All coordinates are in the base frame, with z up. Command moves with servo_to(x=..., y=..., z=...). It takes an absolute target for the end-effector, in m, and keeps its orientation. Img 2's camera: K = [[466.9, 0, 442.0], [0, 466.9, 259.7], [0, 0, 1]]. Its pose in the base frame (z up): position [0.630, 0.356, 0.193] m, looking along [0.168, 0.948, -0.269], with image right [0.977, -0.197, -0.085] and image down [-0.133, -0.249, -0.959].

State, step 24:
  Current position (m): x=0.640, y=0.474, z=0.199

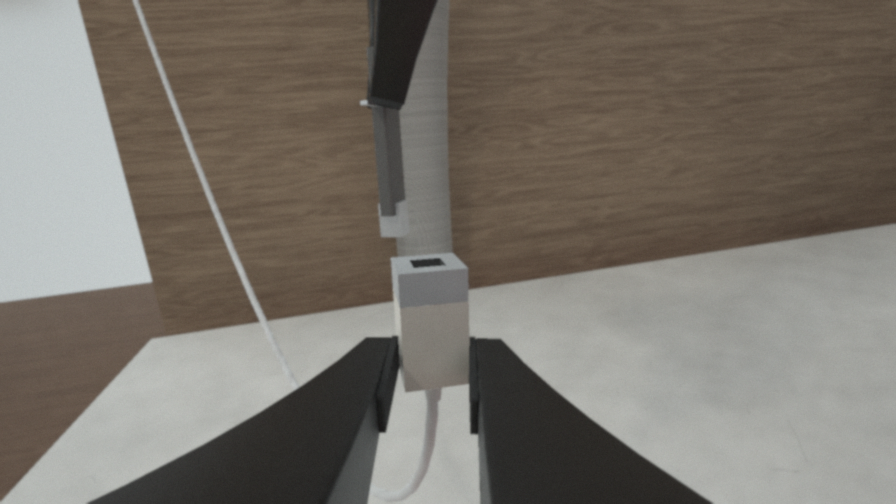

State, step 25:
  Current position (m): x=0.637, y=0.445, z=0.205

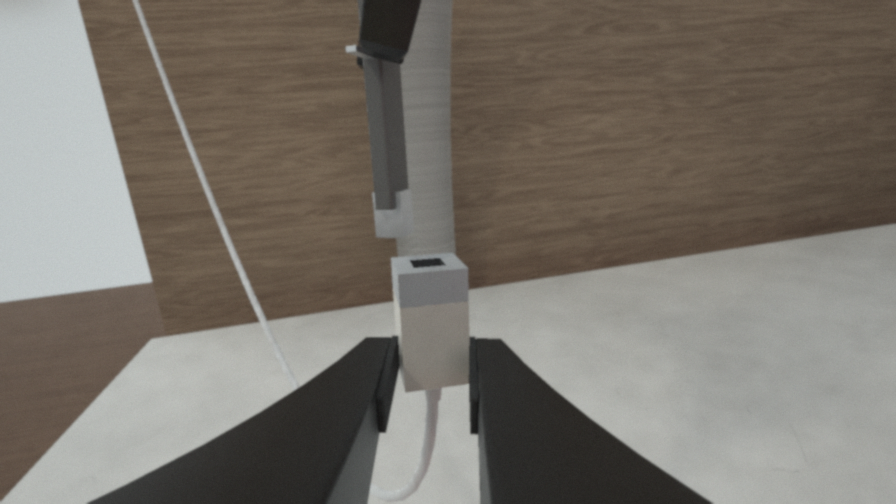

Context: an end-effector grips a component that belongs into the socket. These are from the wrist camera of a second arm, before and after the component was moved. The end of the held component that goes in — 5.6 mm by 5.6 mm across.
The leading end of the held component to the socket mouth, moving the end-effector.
servo_to(x=0.643, y=0.445, z=0.199)
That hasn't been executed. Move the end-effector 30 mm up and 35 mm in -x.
servo_to(x=0.602, y=0.445, z=0.235)
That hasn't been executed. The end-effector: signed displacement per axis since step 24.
x=-0.003, y=-0.029, z=0.006
